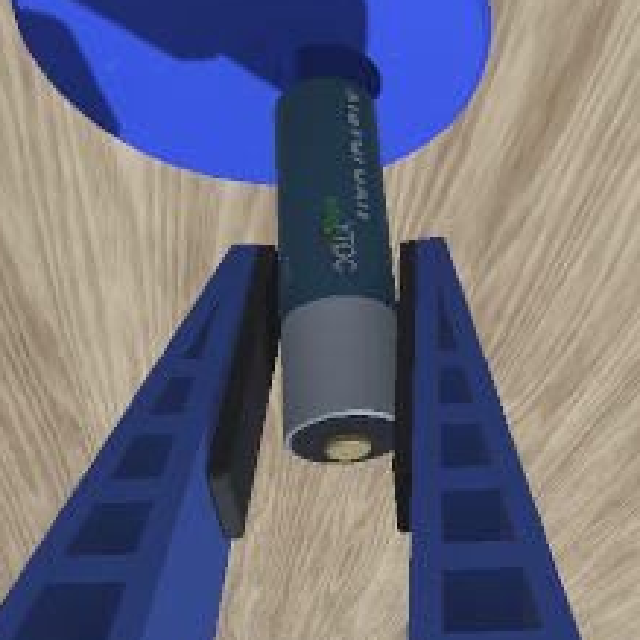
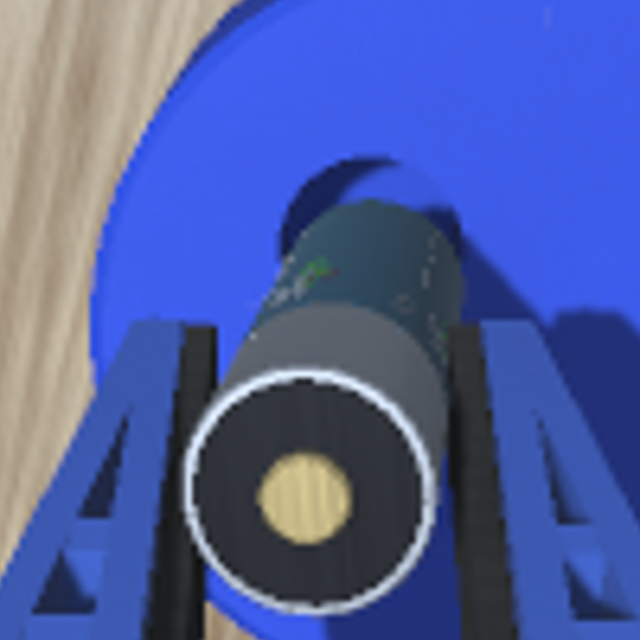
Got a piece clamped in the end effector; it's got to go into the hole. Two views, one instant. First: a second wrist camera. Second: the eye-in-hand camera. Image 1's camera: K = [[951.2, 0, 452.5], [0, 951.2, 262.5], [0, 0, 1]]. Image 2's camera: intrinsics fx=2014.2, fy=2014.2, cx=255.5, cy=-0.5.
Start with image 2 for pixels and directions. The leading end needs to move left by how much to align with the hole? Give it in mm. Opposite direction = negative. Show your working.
Leading end at [373, 286], hole at [370, 247]
Gap along the axis ≈ 7.2 mm
Pushed straight in, it lands at [372, 266]
Its miss has a component of 1.2 px right
Scale that way ≈ 12.03 px/mm
Offset = 1.2 / 12.03 = 0.1 mm
=> +0.1
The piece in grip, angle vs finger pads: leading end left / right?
right
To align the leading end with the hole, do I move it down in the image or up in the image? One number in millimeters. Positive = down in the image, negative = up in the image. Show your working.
Leading end at [373, 286], hole at [370, 247]
Gap along the axis ≈ 7.2 mm
Pushed straight in, it lands at [372, 266]
Its miss has a component of 18.6 px down in the image
Scale that way ≈ 11.81 px/mm
Offset = 18.6 / 11.81 = 1.6 mm
=> -1.6
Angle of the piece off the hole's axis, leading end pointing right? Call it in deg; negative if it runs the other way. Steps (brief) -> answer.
Leading end at [373, 286]
50 mm back along its center line: [307, 493]
If it were straight, that would be at [392, 501]
The difference has a component of 85.4 px left
At about 18.16 px/mm, that's 85.4 / 18.16 = 4.7 mm
Its back end leans asin(4.7 / 50) = 5° that way, so its leading end points right
=> +5
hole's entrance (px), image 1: [329, 82]
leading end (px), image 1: [325, 111]
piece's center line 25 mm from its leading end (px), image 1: [335, 257]
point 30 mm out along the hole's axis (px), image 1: [319, 251]
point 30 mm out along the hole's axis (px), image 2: [379, 342]
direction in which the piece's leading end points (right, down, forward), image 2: [0.13, -0.09, 0.99]
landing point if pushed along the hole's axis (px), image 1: [327, 74]
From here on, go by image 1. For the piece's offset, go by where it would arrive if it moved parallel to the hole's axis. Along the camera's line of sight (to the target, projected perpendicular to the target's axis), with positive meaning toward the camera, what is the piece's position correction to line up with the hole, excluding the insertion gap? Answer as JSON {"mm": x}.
{"mm": -1.5}
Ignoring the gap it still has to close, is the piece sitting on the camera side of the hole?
Yes
